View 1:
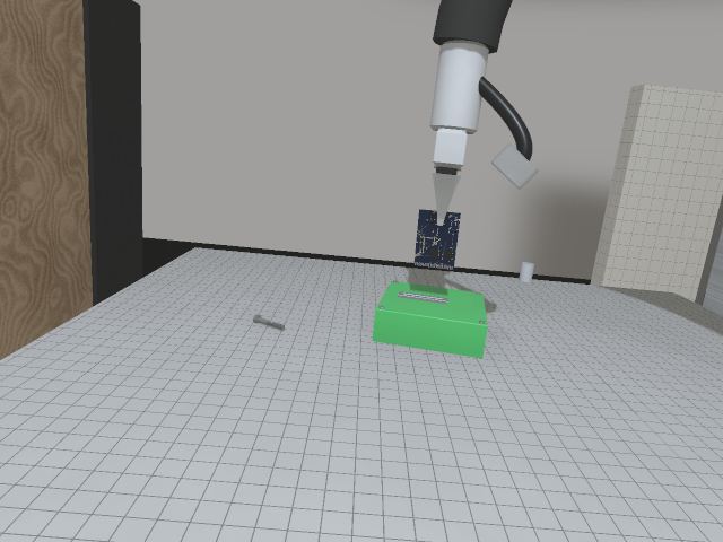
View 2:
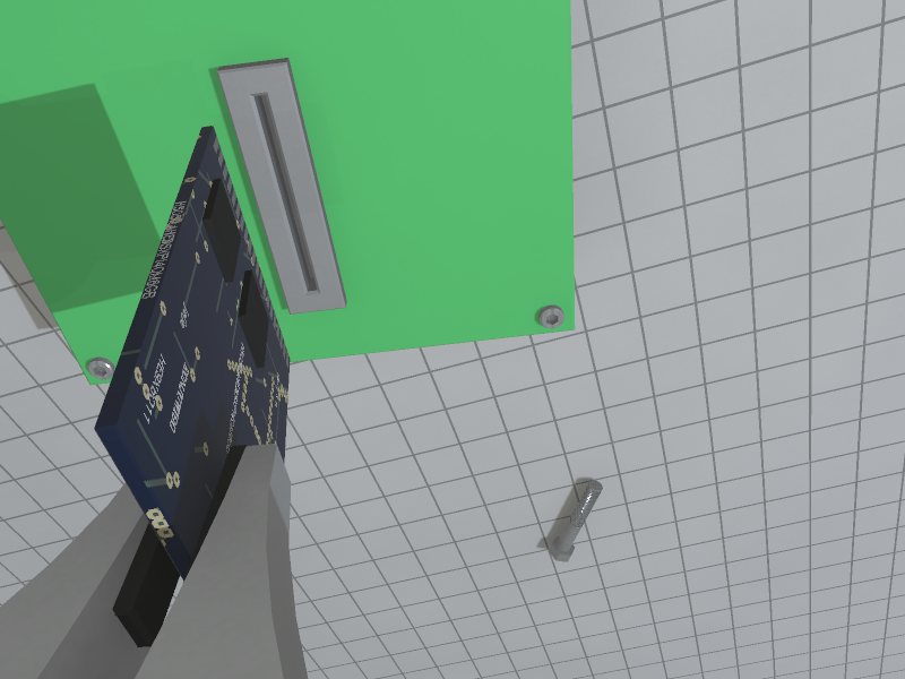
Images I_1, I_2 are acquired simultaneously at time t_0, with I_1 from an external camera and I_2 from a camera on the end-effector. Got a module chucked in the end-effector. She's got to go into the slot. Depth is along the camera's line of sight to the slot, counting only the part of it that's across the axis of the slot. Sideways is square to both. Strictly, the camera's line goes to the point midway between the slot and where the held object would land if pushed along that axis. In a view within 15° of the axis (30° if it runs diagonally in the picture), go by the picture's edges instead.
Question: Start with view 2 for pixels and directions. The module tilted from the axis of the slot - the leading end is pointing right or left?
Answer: left
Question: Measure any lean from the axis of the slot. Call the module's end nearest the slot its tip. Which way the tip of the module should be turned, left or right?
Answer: It should be turned to the right.
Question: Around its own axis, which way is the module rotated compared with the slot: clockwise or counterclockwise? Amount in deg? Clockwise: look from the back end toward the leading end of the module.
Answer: counterclockwise, 0.4 degrees
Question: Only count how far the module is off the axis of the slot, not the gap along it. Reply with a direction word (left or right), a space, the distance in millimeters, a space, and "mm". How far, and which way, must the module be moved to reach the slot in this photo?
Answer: right 3.0 mm
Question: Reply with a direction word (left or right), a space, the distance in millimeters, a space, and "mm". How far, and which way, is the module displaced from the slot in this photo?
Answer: left 3.0 mm
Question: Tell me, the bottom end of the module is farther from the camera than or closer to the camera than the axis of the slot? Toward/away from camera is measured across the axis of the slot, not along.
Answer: closer
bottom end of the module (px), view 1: (433, 267)
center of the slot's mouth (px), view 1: (423, 296)
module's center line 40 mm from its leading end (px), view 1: (437, 230)
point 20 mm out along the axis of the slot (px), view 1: (425, 278)
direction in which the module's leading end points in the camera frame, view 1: [-0.06, 0.94, 0.33]
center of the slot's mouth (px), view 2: (287, 203)
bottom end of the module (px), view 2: (250, 255)
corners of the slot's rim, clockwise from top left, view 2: (253, 97), (264, 95), (317, 291), (307, 293)
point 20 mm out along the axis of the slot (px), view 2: (271, 254)
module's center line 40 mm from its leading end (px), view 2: (223, 437)
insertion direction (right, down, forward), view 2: [-0.04, -0.60, 0.80]
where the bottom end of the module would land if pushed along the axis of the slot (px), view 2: (282, 169)
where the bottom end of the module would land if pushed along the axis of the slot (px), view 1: (429, 297)
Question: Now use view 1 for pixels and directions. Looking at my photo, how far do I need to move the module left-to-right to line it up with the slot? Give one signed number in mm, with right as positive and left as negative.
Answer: -7.0 mm
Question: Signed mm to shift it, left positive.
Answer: 7.0 mm
